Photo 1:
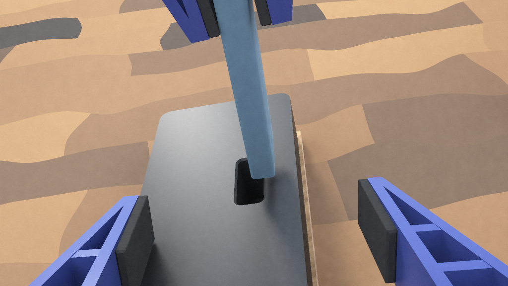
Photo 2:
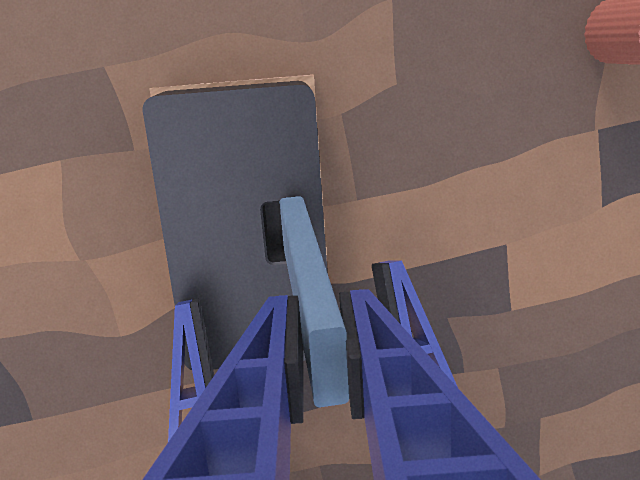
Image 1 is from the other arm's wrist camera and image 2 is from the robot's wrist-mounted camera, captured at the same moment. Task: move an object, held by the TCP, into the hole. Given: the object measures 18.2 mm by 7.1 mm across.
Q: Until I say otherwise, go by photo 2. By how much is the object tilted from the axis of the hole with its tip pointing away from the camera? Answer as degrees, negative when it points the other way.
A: -6
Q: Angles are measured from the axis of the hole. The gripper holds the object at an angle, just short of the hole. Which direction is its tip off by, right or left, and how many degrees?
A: Left, 4 degrees
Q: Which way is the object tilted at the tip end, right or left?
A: Left
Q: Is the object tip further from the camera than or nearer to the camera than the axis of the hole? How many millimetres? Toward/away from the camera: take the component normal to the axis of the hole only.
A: 4.0 mm nearer
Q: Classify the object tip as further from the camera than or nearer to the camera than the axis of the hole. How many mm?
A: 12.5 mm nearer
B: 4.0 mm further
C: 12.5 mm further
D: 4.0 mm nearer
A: D
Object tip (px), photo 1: x=262, y=155
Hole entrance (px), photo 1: x=249, y=179
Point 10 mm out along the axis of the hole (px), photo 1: x=242, y=154
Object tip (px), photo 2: x=293, y=225
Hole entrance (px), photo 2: x=278, y=233
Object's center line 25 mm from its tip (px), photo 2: x=303, y=263
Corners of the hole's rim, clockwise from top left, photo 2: x=261, y=204, x=288, y=201, x=294, y=261, x=268, y=263
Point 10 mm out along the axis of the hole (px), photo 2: x=278, y=243
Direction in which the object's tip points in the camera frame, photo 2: [-0.14, -0.41, 0.90]
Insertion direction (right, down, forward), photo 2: [-0.07, -0.32, 0.95]
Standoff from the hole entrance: 5.7 mm
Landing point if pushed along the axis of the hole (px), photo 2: x=293, y=220
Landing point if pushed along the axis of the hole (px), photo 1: x=265, y=168
